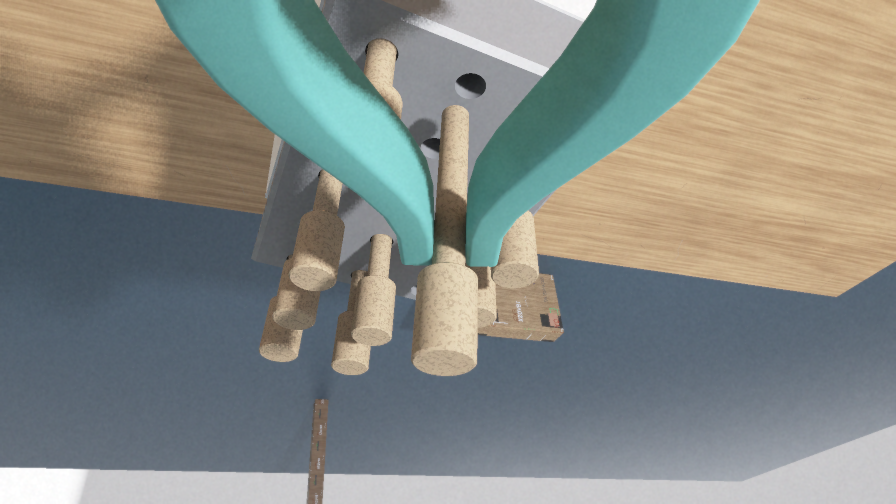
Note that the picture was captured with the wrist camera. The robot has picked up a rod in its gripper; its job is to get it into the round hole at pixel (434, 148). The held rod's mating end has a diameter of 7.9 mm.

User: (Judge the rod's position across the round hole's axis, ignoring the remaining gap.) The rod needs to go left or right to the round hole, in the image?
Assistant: Left
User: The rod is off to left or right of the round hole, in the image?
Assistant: Right
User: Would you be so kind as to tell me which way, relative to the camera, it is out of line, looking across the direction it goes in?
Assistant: Toward the camera
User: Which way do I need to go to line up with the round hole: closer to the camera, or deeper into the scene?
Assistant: Deeper into the scene.
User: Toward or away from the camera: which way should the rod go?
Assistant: Away from the camera
